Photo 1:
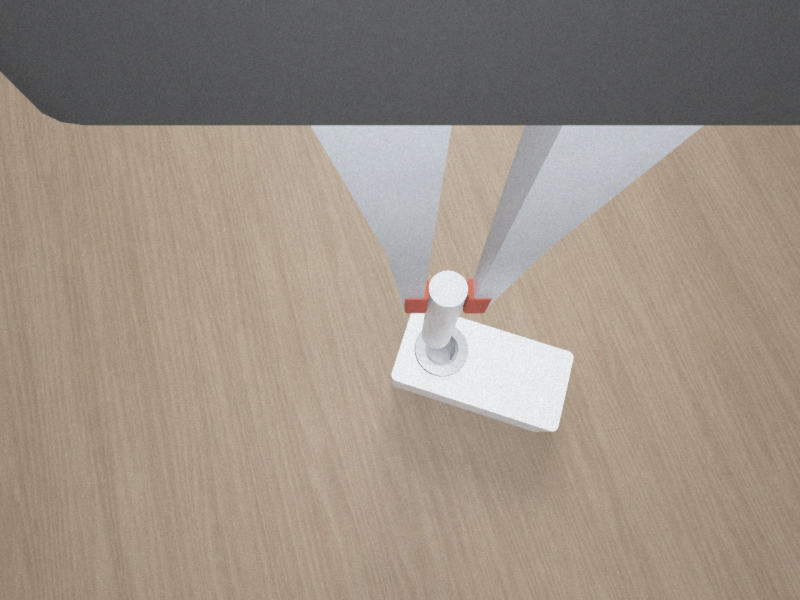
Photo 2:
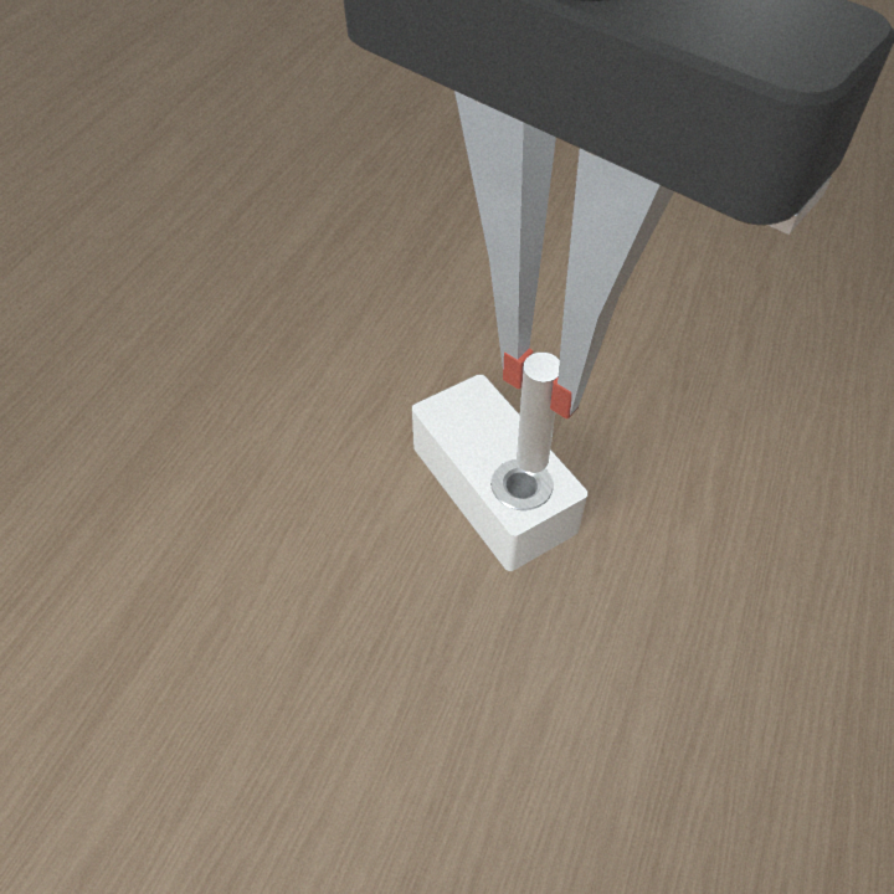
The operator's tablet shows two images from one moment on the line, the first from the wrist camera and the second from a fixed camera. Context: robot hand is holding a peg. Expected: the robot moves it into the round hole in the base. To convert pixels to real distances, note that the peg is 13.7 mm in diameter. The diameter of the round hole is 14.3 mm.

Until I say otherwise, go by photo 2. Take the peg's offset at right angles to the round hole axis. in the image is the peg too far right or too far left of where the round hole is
too far right
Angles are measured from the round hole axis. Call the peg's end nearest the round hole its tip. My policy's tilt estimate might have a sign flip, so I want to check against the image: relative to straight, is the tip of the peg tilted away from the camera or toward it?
The tip is tilted away from the camera.
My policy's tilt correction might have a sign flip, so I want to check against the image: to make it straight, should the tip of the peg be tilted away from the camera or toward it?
The tip should be tilted toward the camera.
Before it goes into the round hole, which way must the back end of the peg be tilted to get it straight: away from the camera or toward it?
The back end must be tilted 4° away from the camera.
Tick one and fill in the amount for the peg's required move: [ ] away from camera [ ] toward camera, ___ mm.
Away from camera, 4.7 mm
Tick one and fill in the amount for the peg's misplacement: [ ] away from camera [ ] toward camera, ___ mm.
Toward camera, 4.7 mm
